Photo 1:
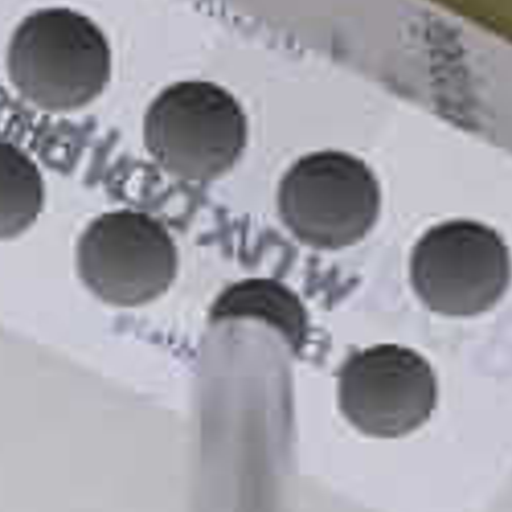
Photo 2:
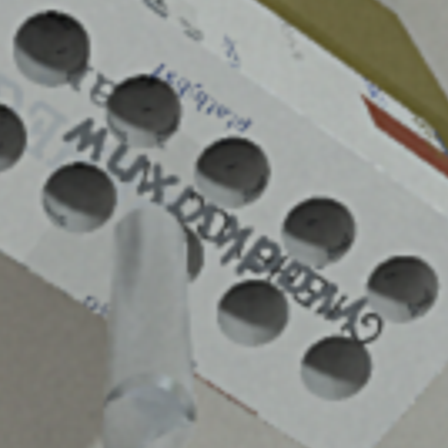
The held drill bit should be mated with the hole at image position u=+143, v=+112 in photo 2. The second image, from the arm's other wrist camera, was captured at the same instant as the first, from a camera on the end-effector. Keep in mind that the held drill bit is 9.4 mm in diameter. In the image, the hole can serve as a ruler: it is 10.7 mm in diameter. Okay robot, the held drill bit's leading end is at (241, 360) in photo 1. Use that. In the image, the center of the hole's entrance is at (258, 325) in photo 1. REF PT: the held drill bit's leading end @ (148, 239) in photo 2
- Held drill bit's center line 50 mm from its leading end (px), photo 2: (149, 422)
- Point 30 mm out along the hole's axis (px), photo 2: (151, 188)
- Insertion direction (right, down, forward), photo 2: [-0.02, -0.41, 0.91]
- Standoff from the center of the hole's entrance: 29.2 mm
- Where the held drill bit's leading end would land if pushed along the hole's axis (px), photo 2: (141, 160)
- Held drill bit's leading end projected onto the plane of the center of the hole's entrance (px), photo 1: (251, 261)

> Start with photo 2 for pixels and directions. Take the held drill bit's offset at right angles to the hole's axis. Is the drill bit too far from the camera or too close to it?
Too far from the camera, by 7.0 mm.

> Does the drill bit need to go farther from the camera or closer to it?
Closer to the camera, by 7.0 mm.

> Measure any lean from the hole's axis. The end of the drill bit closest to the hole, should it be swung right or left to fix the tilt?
It should be swung left.

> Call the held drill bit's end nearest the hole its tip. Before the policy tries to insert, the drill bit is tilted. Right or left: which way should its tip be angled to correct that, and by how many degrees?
Left, 1.9 degrees

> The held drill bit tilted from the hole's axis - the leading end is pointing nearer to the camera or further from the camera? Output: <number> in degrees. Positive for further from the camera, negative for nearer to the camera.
1.0

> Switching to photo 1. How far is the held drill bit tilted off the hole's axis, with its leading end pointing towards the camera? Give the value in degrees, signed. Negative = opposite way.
0.3
